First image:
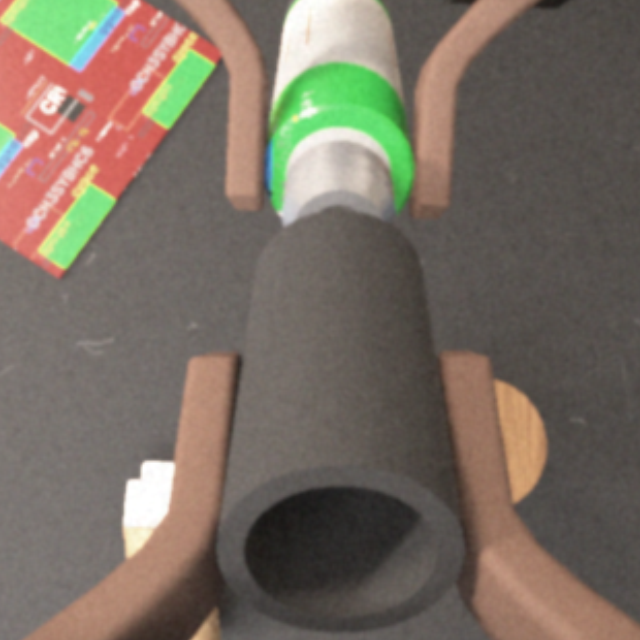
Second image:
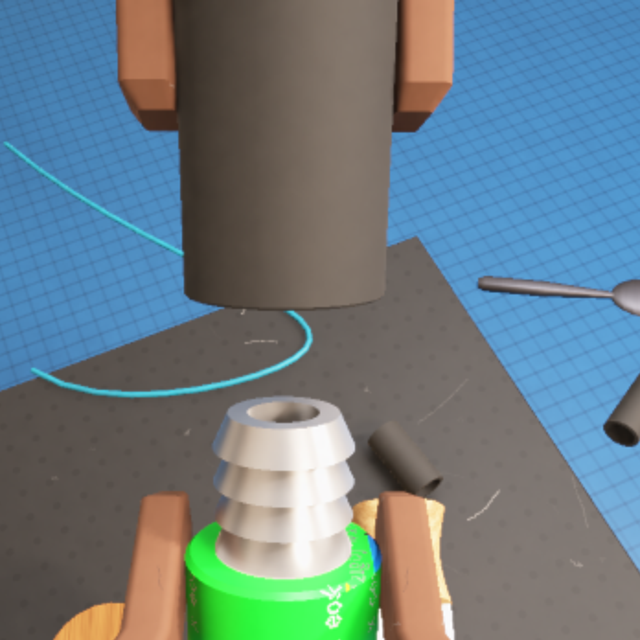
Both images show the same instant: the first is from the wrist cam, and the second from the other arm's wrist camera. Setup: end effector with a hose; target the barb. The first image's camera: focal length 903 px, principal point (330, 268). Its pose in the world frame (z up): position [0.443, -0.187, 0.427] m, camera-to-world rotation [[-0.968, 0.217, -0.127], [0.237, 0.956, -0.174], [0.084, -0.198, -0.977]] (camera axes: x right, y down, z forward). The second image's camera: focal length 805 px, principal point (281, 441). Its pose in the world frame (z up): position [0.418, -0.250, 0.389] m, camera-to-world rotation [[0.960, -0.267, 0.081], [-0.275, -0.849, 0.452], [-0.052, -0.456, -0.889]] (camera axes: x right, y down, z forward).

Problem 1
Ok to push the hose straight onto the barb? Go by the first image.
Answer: Yes. It's lined up and straight, so guide it straight on.
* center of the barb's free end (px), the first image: (339, 230)
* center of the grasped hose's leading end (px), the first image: (339, 282)
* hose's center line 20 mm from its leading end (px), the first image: (339, 396)
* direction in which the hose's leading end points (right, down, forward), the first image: [0.01, -0.53, 0.85]
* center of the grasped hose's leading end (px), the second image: (284, 294)
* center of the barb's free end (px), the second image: (283, 411)
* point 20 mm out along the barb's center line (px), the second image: (284, 208)
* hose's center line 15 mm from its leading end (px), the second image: (285, 129)
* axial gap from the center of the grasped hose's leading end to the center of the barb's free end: 11.9 mm
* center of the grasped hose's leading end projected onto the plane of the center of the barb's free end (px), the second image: (283, 411)
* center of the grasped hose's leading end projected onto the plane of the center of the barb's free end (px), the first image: (339, 230)
